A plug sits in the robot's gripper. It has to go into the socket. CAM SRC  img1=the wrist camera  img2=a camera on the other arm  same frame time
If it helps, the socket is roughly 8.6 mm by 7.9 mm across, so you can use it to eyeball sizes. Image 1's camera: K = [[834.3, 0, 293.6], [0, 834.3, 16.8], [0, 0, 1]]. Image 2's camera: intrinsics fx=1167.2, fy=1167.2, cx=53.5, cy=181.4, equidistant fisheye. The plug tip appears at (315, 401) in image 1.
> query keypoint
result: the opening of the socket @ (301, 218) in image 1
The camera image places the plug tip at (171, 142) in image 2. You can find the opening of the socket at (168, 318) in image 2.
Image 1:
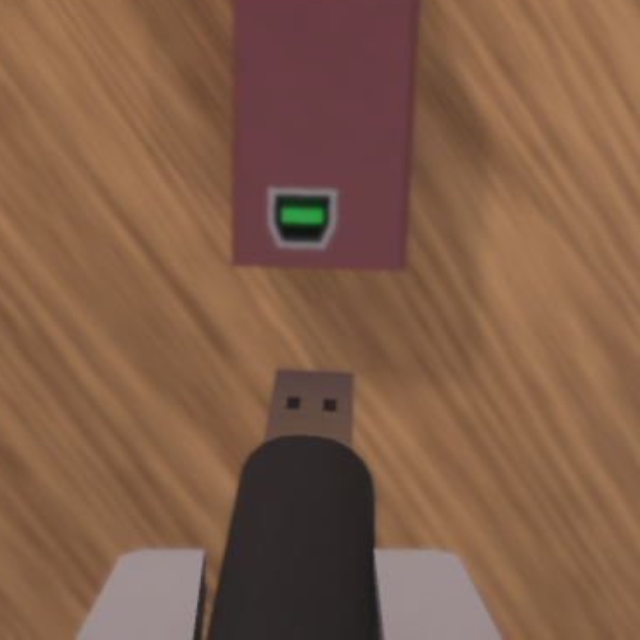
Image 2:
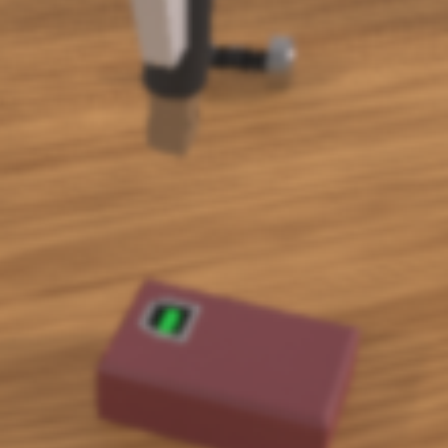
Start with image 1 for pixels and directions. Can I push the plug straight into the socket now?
No. Swing the plug's tail end 4° right, pivoting on its leading end. Move the plug 1.9 mm left and 1.0 mm away from the camera. Then push it straight in.
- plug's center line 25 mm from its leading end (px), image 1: (294, 612)
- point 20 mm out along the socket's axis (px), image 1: (300, 285)
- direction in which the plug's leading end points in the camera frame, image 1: [0.09, -0.18, 0.98]
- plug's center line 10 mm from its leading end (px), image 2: (174, 92)
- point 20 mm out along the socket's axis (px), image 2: (169, 242)
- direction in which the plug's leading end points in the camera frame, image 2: [0.01, 0.82, 0.57]
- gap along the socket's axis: 44.7 mm
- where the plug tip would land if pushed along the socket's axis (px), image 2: (170, 326)
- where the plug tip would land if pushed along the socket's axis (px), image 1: (314, 212)
